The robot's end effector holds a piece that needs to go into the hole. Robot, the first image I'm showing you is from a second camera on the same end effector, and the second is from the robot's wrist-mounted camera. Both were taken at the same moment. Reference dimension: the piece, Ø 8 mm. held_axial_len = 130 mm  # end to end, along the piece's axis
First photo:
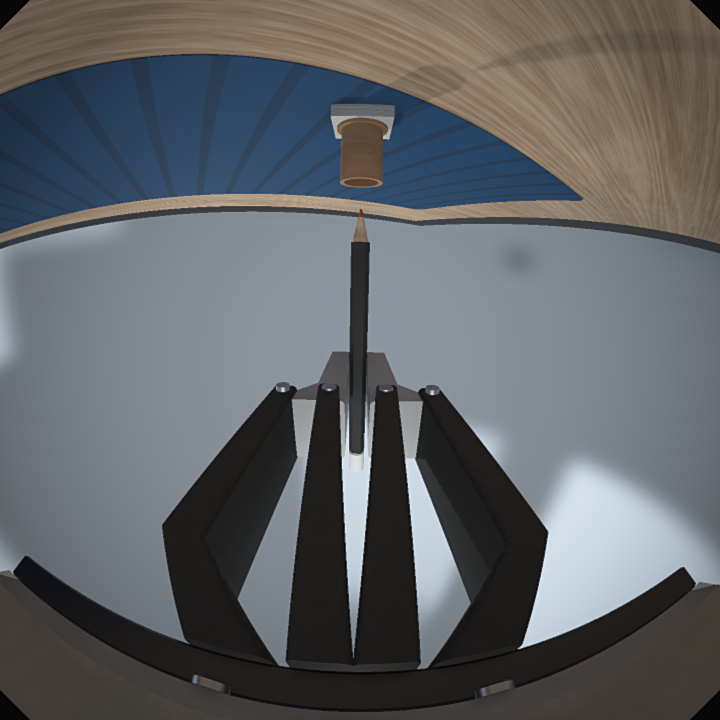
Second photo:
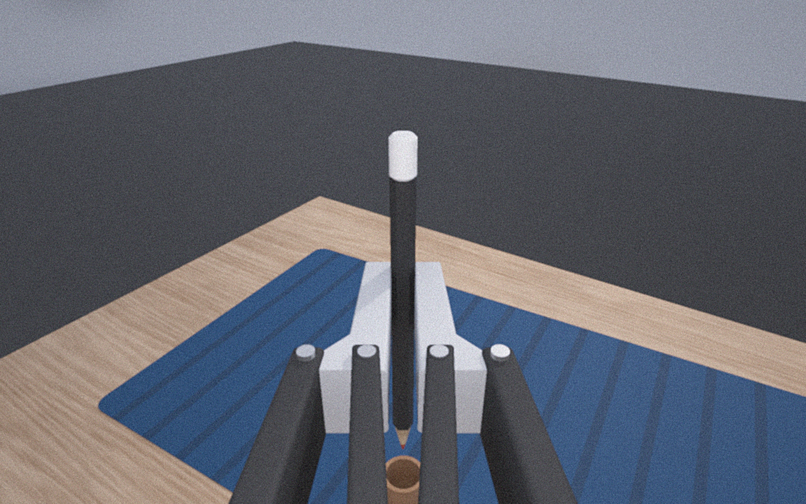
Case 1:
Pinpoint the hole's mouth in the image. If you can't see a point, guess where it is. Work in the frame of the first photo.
(361, 182)
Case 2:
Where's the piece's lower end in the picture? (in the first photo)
(361, 209)
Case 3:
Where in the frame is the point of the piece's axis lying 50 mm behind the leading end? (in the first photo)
(358, 323)
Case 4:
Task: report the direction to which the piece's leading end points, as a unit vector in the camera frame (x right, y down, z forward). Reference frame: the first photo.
[0.02, -0.95, -0.32]
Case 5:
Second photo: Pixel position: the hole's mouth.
(403, 473)
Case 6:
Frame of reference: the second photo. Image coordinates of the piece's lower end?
(402, 448)
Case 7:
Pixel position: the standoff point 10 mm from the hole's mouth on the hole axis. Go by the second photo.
(403, 457)
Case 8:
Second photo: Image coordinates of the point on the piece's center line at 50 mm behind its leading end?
(402, 353)
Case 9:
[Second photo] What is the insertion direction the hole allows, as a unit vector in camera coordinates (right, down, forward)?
[0.00, 0.86, 0.50]
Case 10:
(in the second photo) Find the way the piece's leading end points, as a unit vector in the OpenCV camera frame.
[0.00, 0.86, 0.50]
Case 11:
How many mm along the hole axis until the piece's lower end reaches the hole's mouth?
11 mm
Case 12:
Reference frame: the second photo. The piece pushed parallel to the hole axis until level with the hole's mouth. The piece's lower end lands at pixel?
(402, 466)
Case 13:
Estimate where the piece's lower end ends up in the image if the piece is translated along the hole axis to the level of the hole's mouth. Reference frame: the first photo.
(361, 184)
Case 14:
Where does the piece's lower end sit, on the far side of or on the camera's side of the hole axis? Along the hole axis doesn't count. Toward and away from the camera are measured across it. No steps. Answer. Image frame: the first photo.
Far side
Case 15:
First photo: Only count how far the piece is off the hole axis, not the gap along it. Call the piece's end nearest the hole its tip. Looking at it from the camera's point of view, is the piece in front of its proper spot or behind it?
behind
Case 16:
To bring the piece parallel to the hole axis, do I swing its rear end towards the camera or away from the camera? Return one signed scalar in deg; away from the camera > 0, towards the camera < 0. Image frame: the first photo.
0
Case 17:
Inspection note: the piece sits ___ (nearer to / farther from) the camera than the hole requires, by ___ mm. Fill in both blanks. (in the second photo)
Farther from, 3 mm
